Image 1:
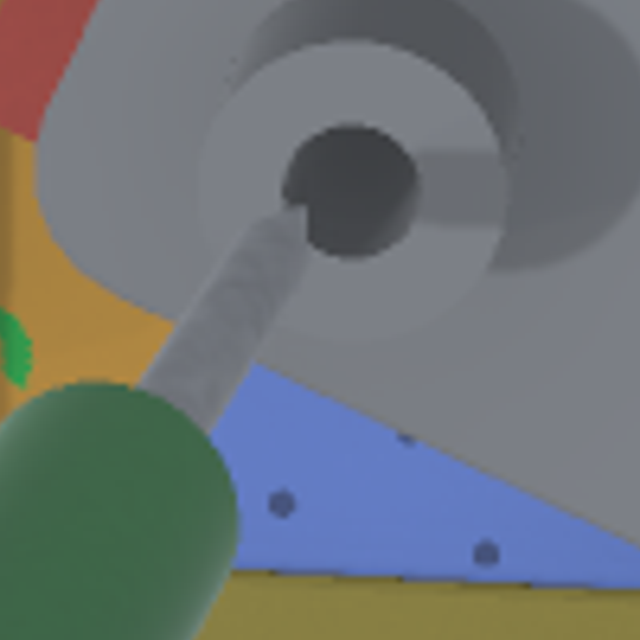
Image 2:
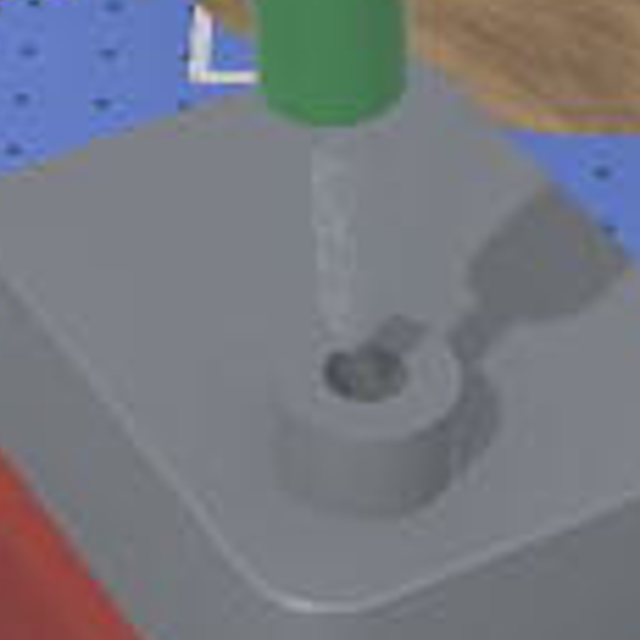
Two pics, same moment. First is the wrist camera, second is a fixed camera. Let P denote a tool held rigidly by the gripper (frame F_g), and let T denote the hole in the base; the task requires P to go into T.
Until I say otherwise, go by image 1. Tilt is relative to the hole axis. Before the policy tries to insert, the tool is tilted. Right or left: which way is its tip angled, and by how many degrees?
Right, 7 degrees

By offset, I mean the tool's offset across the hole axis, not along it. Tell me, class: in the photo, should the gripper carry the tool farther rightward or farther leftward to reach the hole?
It should carry it farther rightward.

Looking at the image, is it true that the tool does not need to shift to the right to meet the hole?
No

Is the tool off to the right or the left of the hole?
It's off to the left.
